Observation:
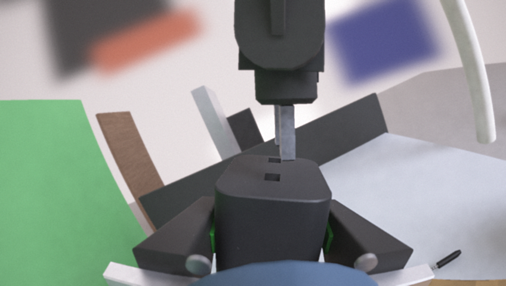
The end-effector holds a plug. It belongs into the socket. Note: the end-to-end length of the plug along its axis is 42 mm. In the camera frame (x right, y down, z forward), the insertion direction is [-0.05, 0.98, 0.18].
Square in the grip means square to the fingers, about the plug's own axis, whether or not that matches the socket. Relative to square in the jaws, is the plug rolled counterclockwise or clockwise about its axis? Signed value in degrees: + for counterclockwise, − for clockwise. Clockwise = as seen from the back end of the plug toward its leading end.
13
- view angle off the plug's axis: 77°
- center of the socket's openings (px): [273, 167]
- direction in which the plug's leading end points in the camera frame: [0.04, 0.98, 0.17]
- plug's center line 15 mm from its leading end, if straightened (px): [286, 107]
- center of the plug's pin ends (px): [283, 150]
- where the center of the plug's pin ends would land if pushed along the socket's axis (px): [281, 173]
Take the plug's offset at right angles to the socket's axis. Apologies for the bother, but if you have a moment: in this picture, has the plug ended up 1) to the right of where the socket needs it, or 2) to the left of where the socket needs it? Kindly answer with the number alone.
1
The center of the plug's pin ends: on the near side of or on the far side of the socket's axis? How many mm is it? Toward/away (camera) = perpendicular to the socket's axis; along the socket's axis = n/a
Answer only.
6.3 mm to the near side
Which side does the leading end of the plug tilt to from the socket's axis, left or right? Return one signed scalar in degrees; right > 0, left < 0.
5
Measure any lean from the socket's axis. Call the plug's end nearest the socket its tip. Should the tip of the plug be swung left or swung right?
It should be swung left.
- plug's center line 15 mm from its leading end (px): [282, 107]
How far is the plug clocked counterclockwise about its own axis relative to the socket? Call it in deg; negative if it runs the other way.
6
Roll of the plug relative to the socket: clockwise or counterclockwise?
counterclockwise
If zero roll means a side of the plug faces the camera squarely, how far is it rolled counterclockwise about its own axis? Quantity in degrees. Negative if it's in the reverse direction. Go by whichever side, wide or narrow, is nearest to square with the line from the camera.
6
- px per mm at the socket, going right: 2.6
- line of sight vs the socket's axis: 73°
